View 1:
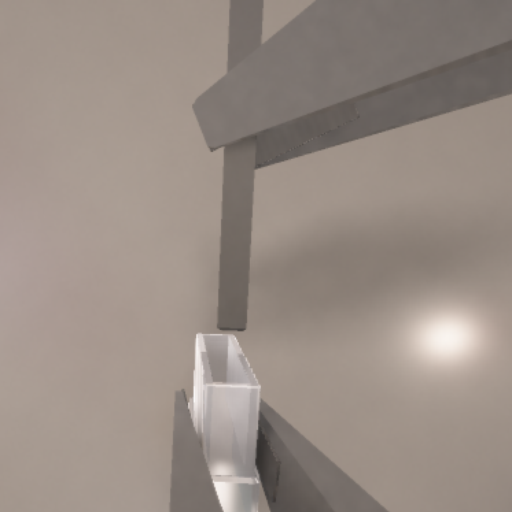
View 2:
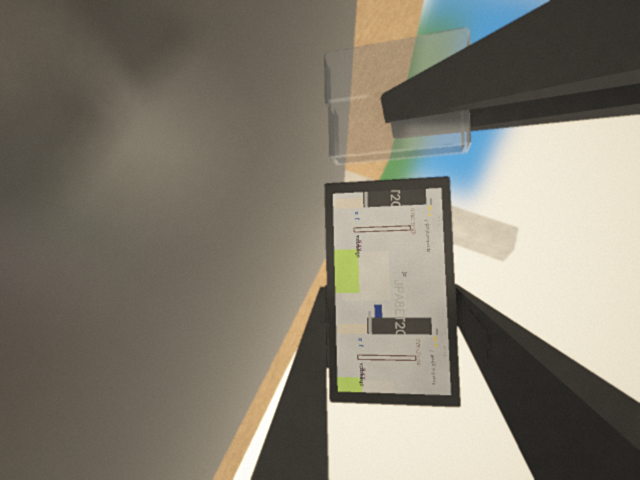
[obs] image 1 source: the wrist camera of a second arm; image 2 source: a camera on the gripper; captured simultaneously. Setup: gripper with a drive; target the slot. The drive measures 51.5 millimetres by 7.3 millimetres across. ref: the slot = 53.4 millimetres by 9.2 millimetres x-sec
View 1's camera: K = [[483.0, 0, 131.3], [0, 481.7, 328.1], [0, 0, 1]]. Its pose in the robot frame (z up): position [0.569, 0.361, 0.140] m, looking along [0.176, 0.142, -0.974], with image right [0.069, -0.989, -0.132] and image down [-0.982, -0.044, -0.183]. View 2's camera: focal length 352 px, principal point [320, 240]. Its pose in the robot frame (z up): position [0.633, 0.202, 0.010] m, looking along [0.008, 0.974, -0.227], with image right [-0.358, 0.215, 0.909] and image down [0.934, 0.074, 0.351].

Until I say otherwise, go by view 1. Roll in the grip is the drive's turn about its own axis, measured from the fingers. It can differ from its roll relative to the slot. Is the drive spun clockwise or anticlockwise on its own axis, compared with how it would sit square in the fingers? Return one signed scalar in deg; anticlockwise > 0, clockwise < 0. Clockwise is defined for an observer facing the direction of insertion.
8

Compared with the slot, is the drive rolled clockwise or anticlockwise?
Clockwise

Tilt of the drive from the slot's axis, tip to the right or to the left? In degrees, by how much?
Right, 1°

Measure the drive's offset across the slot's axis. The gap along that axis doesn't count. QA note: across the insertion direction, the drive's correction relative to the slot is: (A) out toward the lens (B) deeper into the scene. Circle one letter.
A

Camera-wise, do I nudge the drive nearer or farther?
nearer

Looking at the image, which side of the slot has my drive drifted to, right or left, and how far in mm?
Right, 2.3 mm

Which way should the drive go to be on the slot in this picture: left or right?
left
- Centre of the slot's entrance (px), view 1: [222, 354]
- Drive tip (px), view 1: [232, 313]
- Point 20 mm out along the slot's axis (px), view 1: [225, 288]
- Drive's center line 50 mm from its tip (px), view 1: [240, 140]
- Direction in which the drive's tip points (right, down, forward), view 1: [0.00, 0.98, 0.21]
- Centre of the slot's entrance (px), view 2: [397, 155]
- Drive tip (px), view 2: [385, 181]
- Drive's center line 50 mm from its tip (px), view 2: [389, 299]
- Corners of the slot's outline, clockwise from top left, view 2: [334, 157], [464, 144], [462, 152], [339, 163]
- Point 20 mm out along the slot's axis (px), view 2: [398, 200]
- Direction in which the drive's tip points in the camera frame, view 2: [-0.02, -1.00, 0.07]
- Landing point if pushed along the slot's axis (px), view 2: [384, 154]
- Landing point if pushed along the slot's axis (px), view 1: [230, 350]

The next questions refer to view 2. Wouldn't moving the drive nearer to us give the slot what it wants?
No

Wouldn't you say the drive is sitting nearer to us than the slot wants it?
Yes
